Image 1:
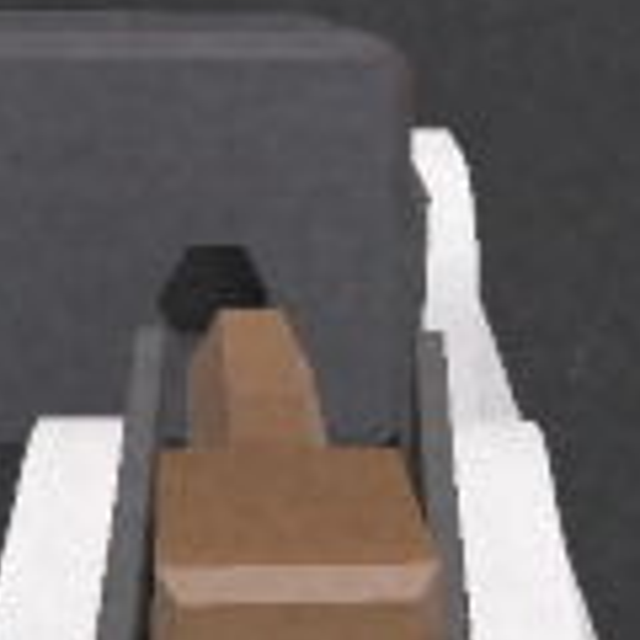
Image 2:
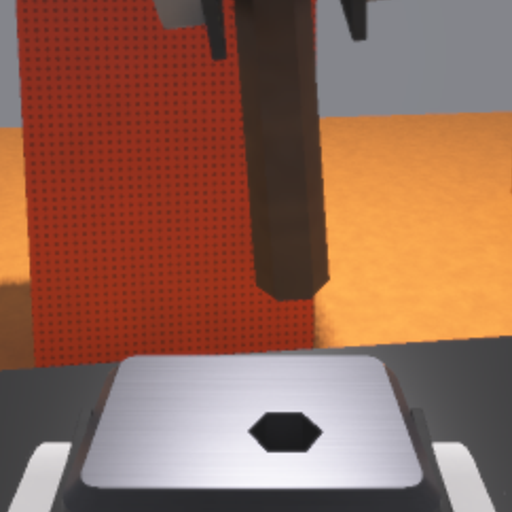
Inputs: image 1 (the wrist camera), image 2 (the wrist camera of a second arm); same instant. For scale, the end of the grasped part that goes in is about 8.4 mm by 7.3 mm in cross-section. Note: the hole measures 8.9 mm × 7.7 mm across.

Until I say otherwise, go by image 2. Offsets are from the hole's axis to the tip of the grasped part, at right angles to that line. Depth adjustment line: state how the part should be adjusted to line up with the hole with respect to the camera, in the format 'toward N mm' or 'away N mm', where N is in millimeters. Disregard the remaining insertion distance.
away 1.0 mm
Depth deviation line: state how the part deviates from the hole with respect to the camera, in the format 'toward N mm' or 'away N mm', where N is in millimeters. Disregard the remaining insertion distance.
toward 1.0 mm
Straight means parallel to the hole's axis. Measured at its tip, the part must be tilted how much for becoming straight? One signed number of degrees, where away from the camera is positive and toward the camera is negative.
-2.7°
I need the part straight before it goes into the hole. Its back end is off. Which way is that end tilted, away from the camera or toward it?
Toward the camera.
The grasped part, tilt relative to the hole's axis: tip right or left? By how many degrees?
Right, 4.2 deg
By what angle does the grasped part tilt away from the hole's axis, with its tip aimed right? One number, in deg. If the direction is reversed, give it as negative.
4.2
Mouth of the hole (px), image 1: [214, 299]
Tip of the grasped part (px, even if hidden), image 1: [248, 363]
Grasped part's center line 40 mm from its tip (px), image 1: [276, 589]
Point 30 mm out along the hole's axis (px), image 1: [259, 389]
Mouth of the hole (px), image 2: [285, 431]
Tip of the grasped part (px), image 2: [293, 288]
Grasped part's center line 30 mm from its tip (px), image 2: [273, 22]
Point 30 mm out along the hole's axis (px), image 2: [286, 176]
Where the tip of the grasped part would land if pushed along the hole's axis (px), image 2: [292, 436]
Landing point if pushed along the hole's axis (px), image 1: [223, 314]
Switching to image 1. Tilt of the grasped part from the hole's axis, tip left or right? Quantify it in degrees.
Right, 4.4 deg
